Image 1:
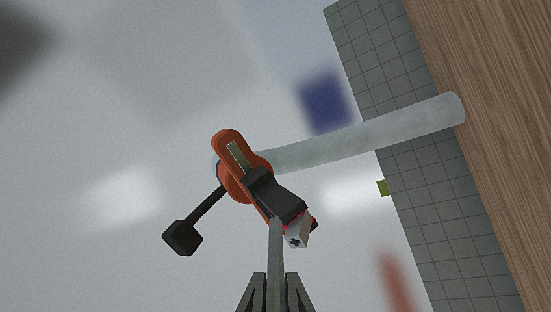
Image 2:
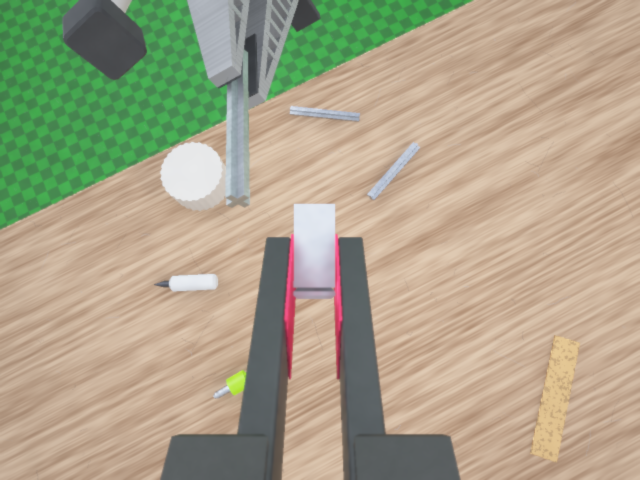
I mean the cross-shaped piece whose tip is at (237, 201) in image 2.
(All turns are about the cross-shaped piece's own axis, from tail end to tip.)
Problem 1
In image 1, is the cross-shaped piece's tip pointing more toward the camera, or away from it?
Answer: away
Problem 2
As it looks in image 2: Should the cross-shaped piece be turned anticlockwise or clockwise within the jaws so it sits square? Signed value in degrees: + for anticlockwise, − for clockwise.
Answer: -9
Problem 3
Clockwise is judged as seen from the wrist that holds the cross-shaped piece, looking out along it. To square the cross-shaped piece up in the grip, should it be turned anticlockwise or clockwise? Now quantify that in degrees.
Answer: anticlockwise, 9 degrees
